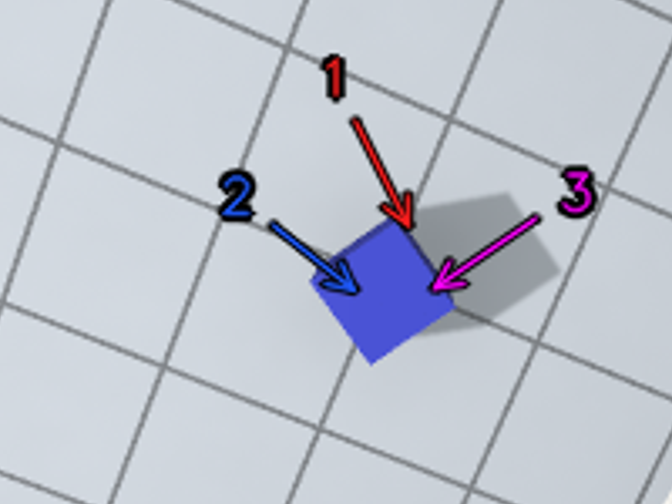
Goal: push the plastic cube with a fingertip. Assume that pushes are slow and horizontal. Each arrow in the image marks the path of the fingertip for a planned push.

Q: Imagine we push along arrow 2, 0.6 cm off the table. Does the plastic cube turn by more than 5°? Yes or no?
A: Yes
